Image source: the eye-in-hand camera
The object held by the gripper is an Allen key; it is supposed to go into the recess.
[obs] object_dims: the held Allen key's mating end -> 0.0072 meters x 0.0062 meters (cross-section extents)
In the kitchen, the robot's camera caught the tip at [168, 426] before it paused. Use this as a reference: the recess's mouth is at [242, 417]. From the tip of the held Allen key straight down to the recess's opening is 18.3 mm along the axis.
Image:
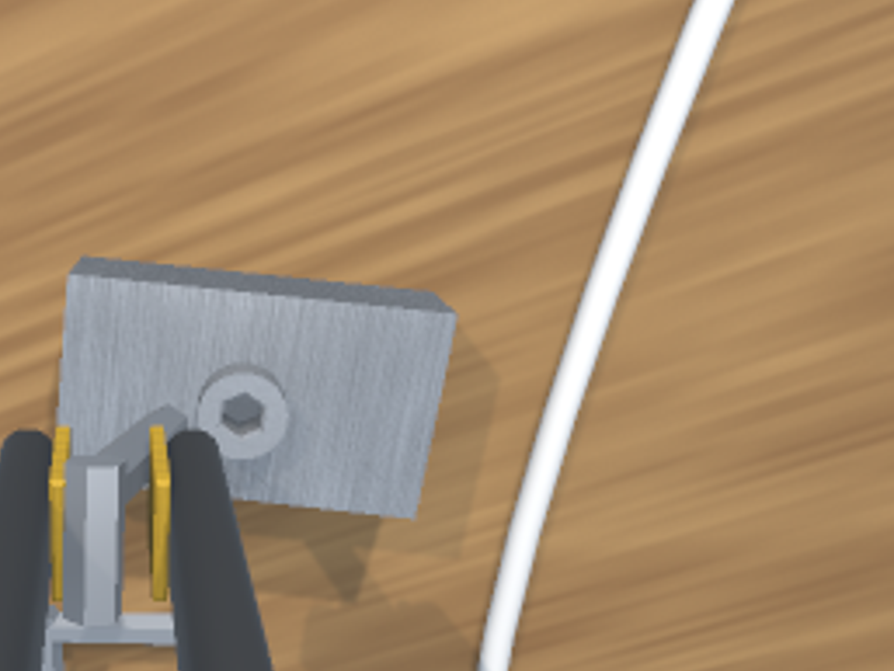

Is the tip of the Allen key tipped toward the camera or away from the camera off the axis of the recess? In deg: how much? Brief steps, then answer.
Tip at [168, 426]
30 mm back along its center line: [121, 468]
If it were straight, that would be at [157, 498]
The difference has a component of 27.6 px toward the camera
At about 7.55 px/mm, that's 27.6 / 7.55 = 3.7 mm
Its back end leans asin(3.7 / 30) = 7° that way, so its tip points away from the camera
Final answer: Away, 7°

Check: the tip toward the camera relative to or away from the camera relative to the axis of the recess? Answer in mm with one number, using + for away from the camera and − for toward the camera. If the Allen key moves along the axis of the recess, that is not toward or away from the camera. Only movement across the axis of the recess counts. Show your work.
Tip at [168, 426], recess at [242, 417]
Gap along the axis ≈ 18.3 mm
Pushed straight in, it lands at [172, 394]
Its miss has a component of 21.8 px toward the camera
Scale that way ≈ 5.74 px/mm
Offset = 21.8 / 5.74 = 3.8 mm
Final answer: -3.8

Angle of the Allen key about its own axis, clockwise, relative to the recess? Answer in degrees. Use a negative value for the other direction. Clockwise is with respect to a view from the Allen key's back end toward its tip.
-5
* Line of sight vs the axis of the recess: 17°
